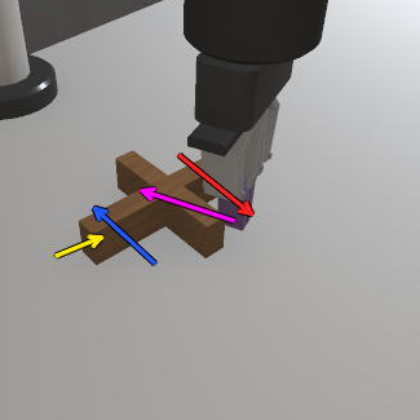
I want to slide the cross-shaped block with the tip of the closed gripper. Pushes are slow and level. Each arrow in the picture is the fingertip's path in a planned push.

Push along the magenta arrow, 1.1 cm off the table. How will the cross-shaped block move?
It slides, and turns counterclockwise by about 20° (seen from above).
